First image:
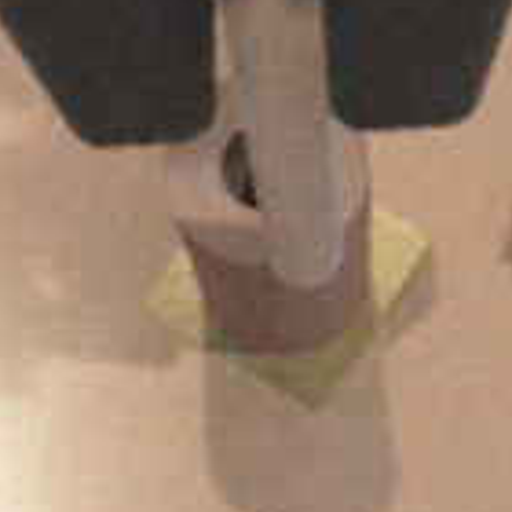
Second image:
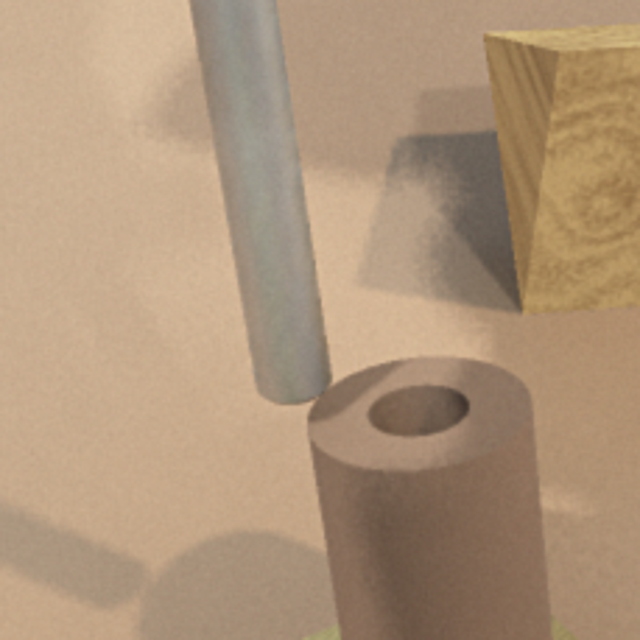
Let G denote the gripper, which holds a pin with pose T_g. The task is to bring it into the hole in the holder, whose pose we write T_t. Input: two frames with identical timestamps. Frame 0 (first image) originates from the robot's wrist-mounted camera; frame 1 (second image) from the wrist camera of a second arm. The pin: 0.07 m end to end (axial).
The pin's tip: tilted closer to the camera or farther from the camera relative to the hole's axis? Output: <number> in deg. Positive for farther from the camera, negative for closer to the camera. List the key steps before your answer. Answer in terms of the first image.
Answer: If it were straight, the pin would be seen about 22° from end-on
It's seen about 22° from end-on
Its tail end leans 22 - 22 = 0°
Final answer: 0
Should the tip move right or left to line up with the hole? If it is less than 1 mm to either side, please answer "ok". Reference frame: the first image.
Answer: left
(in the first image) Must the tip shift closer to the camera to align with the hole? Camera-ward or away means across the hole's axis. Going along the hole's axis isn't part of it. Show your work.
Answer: The first image: tip at [306, 255], hole at [266, 165]
The second image: tip at [295, 390], hole at [418, 410]
Let g be the gap along the axis, d the offset away from the first image's camera, and s the offset to the right in the first image
s ≈ 2.3 mm
In the first image it looks -8.3 mm out along the axis: 0.42 g + 0.91 d - 0.02 s = -8.3
In the second image it looks 2.9 mm out along the axis: 0.87 g - 0.19 d - 0.46 s = 2.9
Solving: g = 2.3 mm, d = -10.1 mm
Final answer: no
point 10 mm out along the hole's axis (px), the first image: [257, 115]
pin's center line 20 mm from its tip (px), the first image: [293, 158]
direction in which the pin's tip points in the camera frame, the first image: [0.08, 0.13, 0.99]
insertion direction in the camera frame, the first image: [0.08, 0.13, 0.99]
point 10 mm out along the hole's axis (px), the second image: [405, 306]
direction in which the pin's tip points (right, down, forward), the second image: [0.15, 0.88, 0.44]
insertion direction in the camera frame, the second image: [0.15, 0.88, 0.44]
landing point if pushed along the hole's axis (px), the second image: [299, 413]
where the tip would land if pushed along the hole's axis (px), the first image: [307, 264]
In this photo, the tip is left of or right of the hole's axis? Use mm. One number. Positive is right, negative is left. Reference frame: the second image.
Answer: -10.2
